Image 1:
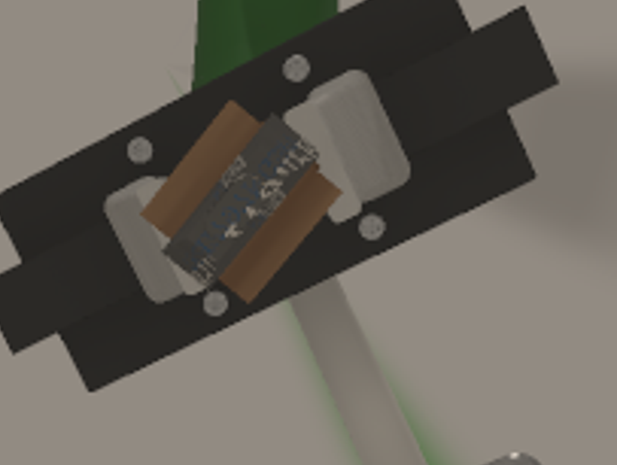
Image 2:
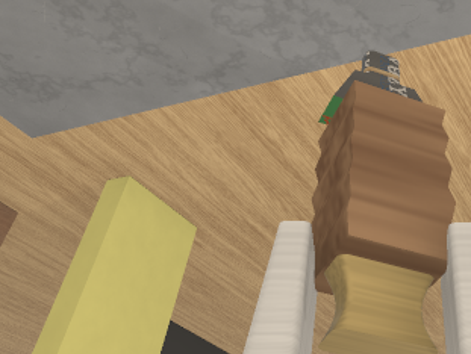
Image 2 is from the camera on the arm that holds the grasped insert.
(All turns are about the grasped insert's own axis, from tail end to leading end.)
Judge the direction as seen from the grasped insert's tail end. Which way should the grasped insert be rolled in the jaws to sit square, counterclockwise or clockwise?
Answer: Counterclockwise
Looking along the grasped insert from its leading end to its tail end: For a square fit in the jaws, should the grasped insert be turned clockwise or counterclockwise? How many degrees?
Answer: 24° clockwise
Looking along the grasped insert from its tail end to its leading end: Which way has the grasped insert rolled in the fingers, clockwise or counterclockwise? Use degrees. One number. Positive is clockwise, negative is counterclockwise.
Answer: 24
